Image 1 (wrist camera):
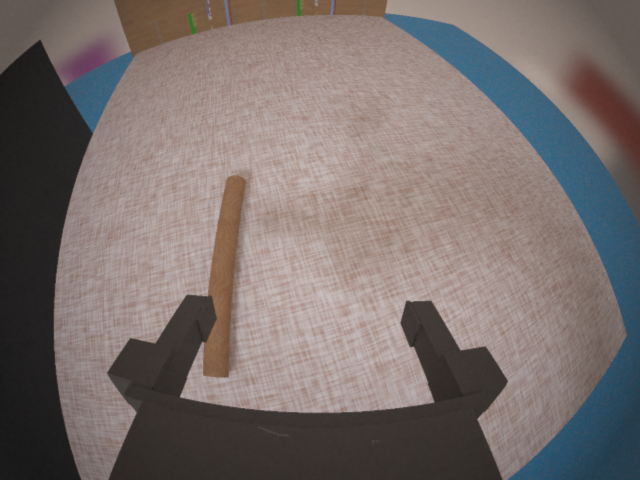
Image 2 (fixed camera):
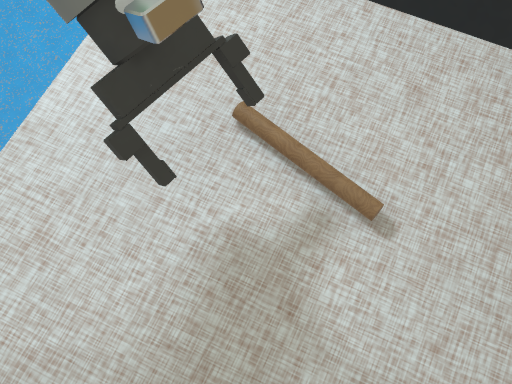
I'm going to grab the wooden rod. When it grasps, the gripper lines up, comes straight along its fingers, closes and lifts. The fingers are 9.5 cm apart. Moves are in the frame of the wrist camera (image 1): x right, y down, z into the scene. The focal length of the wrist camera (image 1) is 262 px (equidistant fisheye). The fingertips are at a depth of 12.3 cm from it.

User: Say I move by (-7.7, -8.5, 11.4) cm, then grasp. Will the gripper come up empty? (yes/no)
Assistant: no

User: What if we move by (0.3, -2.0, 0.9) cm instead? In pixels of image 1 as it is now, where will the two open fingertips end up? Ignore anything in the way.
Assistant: (224, 267) and (404, 271)

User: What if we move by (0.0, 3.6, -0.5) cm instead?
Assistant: (217, 374) and (400, 377)

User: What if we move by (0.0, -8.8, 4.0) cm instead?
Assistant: (239, 158) and (383, 162)

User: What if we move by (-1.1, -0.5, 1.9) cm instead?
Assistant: (210, 289) and (375, 295)
